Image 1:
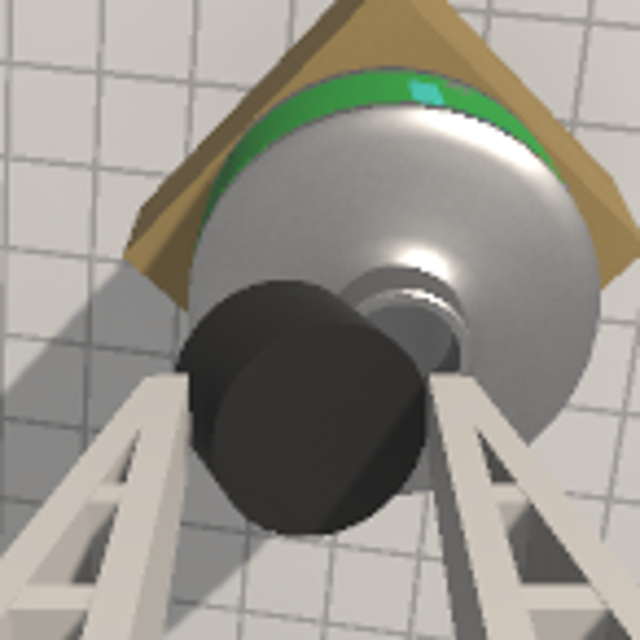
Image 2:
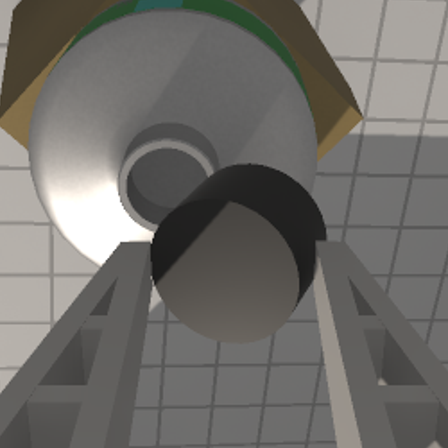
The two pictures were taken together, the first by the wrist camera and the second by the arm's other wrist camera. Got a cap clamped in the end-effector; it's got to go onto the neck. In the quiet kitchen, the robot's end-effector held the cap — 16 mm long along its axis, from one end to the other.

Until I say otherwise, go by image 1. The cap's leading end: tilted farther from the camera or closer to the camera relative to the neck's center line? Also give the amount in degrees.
Farther, 1 deg
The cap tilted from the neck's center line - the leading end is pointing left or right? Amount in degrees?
Left, 20 deg
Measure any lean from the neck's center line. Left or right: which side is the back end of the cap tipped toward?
Right
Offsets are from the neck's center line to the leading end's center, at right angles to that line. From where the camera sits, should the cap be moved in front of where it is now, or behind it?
behind
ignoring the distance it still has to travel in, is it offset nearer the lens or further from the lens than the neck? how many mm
nearer the lens, 3.7 mm
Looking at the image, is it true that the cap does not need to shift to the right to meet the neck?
No
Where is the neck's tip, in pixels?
(401, 359)
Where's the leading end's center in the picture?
(274, 381)
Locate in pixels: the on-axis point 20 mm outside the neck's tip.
(411, 431)
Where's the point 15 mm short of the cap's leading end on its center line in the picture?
(322, 431)
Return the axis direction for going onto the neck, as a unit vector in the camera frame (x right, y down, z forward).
[0.00, -0.44, 0.90]
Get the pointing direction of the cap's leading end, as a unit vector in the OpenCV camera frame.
[-0.35, -0.38, 0.86]
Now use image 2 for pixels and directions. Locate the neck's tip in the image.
(168, 188)
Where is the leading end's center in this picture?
(256, 232)
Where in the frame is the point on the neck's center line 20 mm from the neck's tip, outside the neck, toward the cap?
(160, 233)
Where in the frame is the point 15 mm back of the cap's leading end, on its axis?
(223, 272)
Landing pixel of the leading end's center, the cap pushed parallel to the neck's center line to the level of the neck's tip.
(254, 203)
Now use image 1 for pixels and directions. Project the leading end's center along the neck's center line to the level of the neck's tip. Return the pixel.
(276, 338)
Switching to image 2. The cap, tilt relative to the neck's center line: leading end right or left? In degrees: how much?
Right, 20 deg
